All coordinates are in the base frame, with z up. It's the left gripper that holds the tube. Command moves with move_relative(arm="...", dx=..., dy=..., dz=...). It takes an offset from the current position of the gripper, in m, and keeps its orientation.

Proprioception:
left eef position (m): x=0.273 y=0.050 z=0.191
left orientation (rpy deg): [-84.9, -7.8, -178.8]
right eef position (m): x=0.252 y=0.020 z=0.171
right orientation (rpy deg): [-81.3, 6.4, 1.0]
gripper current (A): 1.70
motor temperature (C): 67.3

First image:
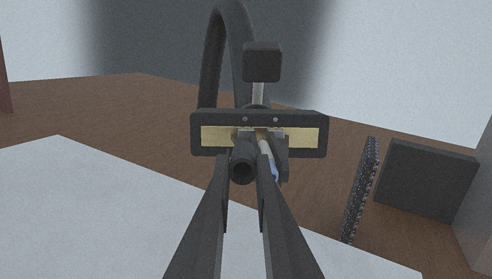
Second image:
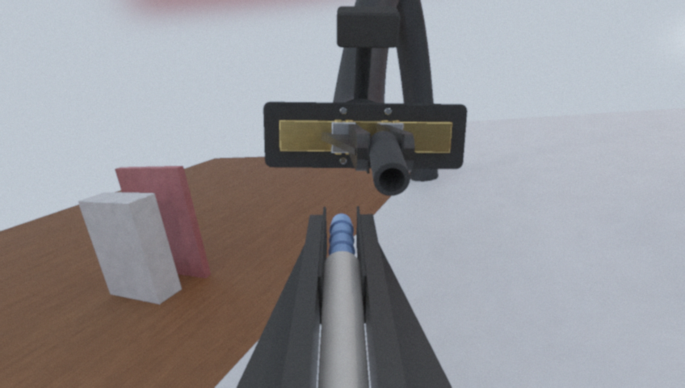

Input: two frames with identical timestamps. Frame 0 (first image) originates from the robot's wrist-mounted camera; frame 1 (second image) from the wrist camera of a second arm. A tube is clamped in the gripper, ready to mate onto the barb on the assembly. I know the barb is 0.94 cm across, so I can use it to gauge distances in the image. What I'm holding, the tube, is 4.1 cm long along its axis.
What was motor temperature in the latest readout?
67.3 C
